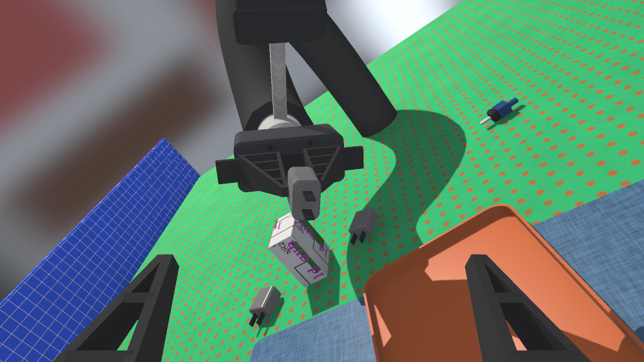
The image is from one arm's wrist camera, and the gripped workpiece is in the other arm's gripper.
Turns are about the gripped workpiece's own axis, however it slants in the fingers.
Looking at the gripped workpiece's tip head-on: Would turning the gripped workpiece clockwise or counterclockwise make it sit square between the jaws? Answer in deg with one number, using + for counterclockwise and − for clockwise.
+6
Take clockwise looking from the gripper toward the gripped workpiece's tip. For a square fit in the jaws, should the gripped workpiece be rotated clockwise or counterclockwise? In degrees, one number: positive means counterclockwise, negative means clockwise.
-6
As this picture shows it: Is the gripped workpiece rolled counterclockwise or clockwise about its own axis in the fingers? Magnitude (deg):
6 deg clockwise
